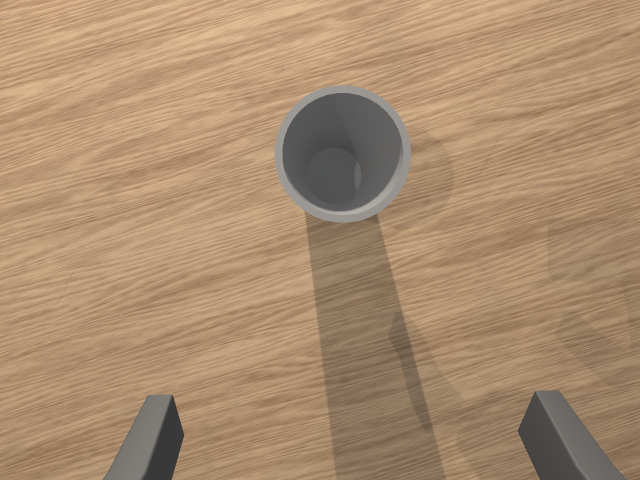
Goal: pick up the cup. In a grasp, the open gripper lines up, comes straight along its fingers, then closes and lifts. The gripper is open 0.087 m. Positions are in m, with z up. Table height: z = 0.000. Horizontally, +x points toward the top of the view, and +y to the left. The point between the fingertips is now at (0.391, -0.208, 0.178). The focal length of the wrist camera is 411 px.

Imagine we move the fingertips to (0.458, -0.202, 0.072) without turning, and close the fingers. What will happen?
It's held firmly, and lifts cleanly.
